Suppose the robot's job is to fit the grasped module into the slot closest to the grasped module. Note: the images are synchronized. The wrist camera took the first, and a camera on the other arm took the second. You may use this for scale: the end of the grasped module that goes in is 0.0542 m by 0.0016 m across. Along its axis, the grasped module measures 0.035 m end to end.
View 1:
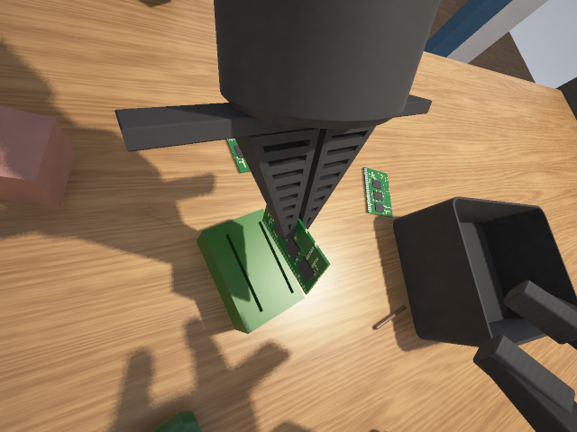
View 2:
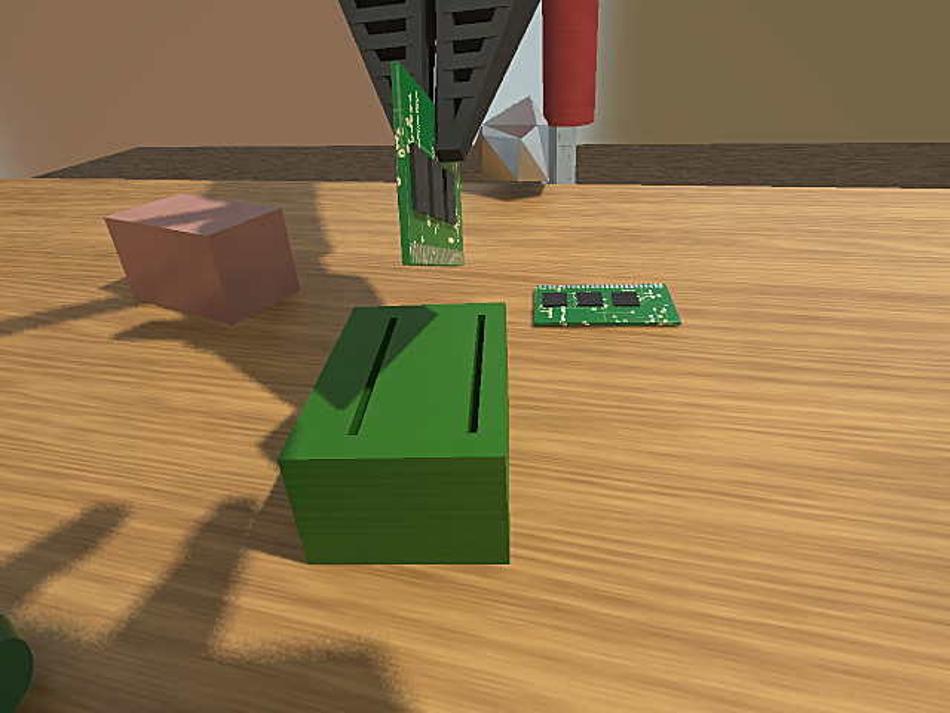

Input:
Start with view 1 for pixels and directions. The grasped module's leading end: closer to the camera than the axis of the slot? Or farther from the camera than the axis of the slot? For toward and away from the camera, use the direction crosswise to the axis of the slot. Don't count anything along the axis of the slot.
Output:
Closer
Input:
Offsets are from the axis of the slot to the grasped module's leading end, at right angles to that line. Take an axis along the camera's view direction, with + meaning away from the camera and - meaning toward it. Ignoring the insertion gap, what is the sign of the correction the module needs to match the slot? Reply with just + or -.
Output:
+
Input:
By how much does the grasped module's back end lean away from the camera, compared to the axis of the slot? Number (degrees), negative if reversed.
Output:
-2
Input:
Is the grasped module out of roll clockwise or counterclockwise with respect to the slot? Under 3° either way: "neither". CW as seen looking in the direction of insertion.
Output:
Clockwise
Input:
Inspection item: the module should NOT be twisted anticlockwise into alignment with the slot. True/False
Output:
False
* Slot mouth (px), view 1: (275, 256)
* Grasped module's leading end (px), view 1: (283, 254)
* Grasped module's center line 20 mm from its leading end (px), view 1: (291, 235)
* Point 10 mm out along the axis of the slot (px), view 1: (281, 254)
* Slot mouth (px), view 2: (477, 364)
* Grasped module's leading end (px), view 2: (439, 266)
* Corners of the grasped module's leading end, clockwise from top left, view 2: (403, 265), (411, 265), (463, 266), (457, 266)
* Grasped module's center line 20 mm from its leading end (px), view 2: (434, 174)
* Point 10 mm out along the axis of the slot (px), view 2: (475, 328)
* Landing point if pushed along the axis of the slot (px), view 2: (448, 365)
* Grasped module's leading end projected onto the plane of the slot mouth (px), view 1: (267, 260)
